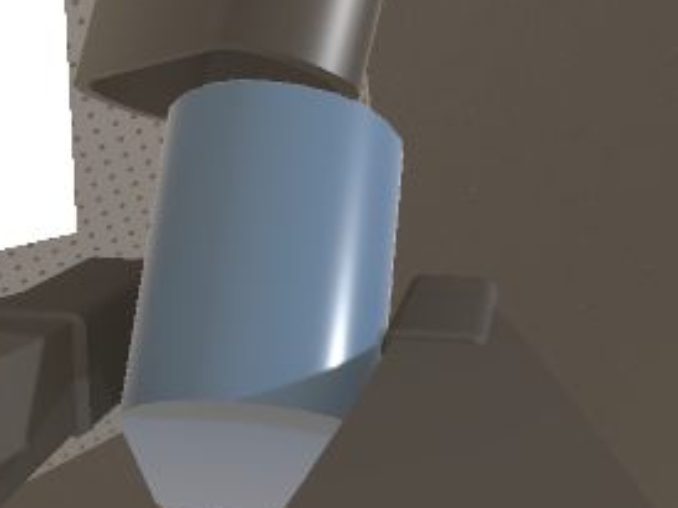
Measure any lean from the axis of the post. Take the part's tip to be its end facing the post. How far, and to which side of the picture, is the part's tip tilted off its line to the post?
5.2° to the left
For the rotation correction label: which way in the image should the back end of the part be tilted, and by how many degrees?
Left, 5.2°
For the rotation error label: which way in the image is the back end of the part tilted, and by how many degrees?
Right, 5.2°
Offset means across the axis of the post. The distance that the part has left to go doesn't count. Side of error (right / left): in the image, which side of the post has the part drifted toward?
Right
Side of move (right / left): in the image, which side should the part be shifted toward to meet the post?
Left
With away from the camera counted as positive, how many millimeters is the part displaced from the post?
-5.7 mm
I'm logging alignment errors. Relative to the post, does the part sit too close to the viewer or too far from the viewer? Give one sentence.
It sits too close to the viewer.
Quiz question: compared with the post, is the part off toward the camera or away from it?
Toward it
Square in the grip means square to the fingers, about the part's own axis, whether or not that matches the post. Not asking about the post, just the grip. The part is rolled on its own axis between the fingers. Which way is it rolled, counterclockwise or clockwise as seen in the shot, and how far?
Clockwise, 10.6°
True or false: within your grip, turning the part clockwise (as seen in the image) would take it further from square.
True
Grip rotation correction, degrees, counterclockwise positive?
+10.6°
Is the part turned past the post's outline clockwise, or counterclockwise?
counterclockwise
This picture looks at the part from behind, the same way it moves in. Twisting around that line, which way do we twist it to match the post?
Clockwise.
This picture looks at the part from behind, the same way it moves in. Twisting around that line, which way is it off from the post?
Counterclockwise.
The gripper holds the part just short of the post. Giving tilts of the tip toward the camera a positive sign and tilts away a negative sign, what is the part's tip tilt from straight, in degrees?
-15.8°
